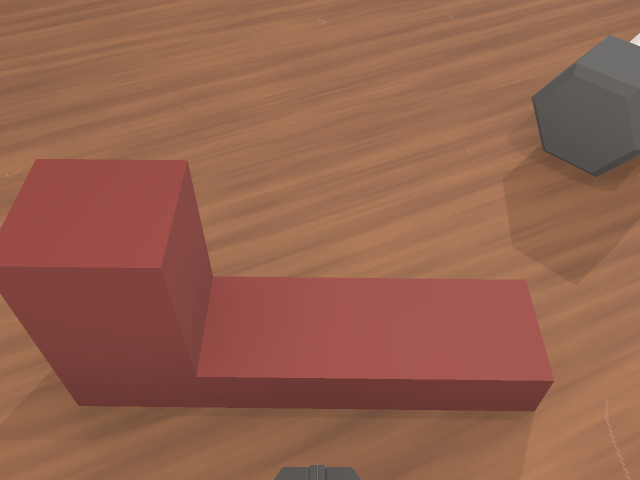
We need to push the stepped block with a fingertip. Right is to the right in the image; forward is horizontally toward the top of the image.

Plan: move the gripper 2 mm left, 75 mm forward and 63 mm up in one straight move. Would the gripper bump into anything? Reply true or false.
false

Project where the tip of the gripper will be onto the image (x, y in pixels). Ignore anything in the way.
(308, 78)
